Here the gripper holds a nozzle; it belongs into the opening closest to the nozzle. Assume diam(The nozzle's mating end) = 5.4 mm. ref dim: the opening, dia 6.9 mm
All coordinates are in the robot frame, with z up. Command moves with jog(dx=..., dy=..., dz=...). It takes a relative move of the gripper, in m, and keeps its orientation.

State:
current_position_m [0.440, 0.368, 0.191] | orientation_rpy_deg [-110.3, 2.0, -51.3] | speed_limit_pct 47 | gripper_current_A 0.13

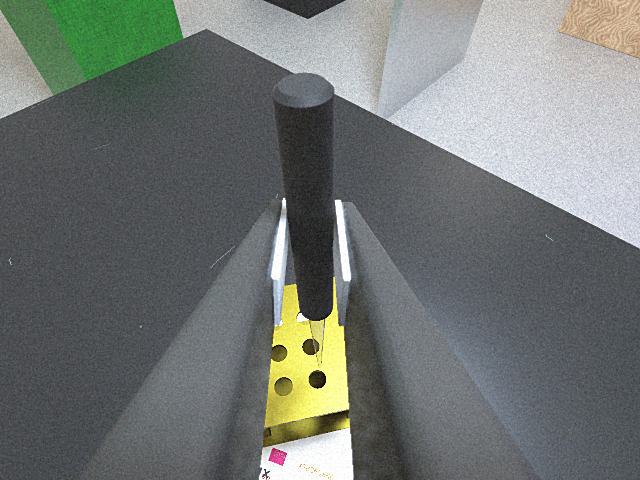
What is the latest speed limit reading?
47%
